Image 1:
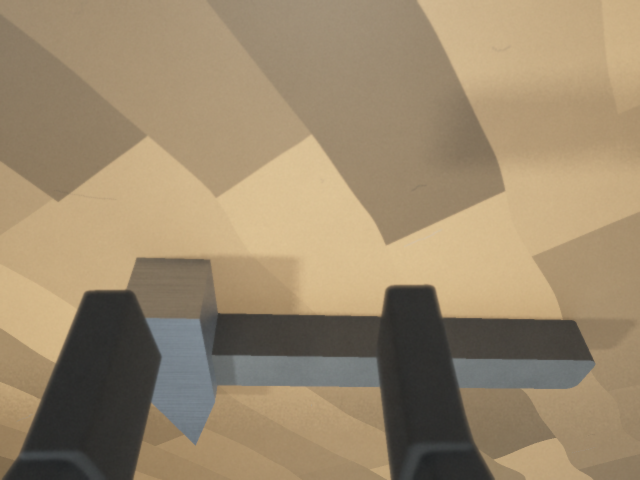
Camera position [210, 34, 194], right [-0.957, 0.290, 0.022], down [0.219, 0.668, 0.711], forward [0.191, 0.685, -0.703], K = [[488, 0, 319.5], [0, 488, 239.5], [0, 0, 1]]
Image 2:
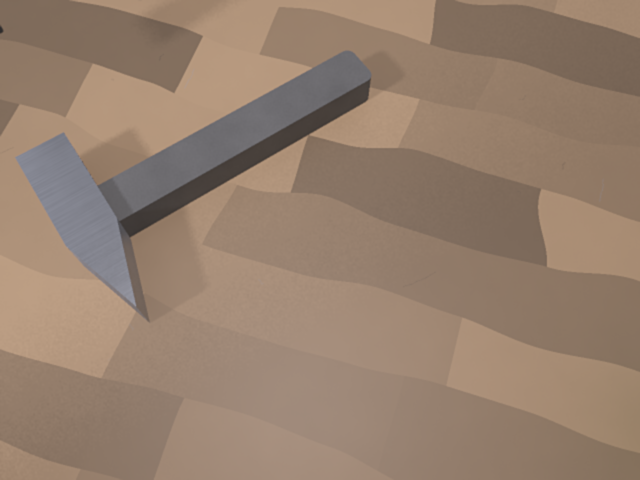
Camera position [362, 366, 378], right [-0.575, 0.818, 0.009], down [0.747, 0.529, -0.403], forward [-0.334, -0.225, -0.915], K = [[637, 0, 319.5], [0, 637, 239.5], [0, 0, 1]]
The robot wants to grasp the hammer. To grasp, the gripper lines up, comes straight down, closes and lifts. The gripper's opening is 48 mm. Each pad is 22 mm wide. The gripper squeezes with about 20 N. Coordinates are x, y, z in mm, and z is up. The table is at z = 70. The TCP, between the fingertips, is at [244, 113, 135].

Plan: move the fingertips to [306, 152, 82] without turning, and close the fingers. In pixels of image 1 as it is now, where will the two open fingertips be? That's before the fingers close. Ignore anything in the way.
[88, 294] and [220, 292]

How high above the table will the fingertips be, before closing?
12 mm

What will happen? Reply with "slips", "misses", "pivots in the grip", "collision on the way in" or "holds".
holds

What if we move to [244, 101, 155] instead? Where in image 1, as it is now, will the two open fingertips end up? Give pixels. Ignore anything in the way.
[85, 389] and [378, 383]

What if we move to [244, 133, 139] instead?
[193, 391] and [400, 387]

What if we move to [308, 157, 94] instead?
[80, 331] and [216, 328]

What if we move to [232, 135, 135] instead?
[245, 370] and [449, 366]

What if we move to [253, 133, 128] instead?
[166, 356] and [358, 353]

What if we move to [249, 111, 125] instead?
[138, 290] and [354, 287]

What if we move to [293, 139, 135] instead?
[39, 415] and [221, 411]
